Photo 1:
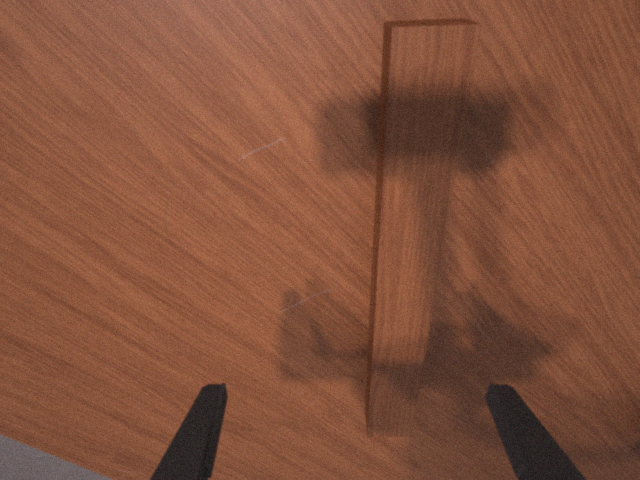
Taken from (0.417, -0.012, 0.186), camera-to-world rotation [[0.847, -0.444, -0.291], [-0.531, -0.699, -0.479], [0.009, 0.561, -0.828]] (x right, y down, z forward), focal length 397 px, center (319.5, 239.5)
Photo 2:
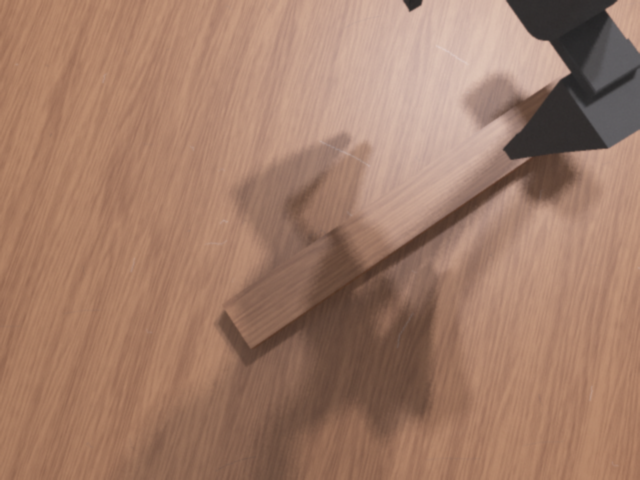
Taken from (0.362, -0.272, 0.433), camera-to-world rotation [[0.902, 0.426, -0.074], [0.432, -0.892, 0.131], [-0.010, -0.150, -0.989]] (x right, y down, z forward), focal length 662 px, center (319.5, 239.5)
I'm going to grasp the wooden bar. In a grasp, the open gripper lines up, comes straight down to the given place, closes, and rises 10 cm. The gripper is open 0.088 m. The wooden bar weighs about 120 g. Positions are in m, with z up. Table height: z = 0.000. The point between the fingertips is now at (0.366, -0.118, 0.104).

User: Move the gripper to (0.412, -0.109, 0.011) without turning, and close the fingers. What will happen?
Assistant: It's held firmly, and lifts cleanly.

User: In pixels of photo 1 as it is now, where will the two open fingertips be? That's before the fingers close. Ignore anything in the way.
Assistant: (323, 182) and (503, 183)
